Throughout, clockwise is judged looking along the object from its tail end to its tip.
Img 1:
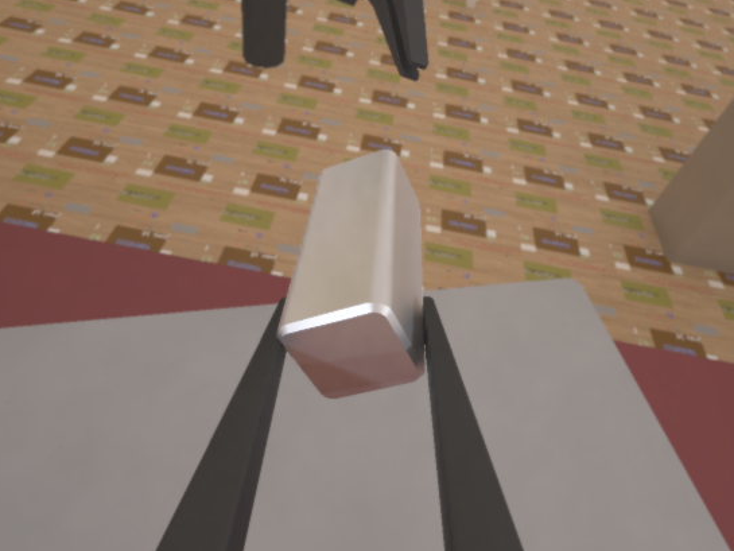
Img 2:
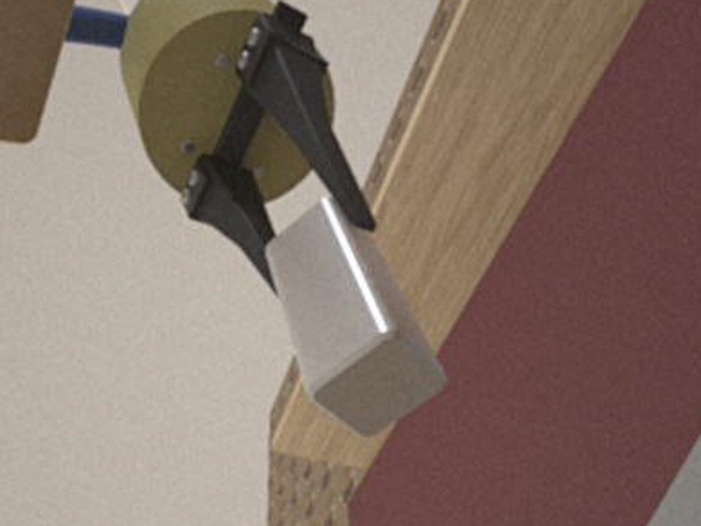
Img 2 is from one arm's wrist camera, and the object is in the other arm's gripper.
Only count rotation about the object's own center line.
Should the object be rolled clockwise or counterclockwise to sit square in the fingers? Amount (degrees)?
Clockwise, 22.6 degrees
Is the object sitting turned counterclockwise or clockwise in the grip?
Counterclockwise
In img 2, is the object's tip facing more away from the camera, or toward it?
Toward
